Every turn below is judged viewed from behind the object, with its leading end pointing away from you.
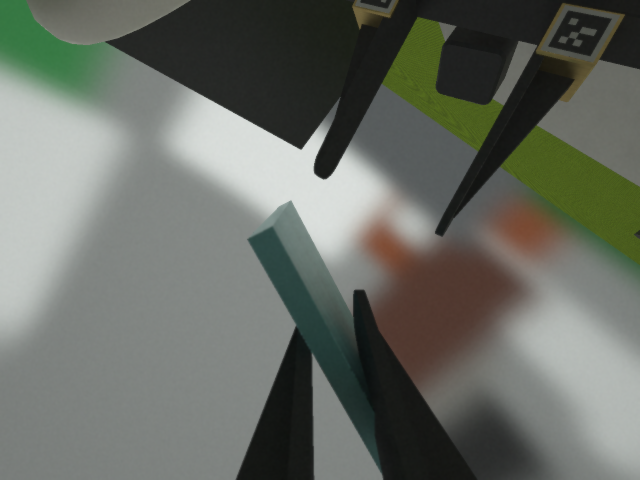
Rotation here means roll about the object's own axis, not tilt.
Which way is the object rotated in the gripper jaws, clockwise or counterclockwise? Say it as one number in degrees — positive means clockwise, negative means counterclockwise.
-25

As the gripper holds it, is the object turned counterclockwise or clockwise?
Counterclockwise
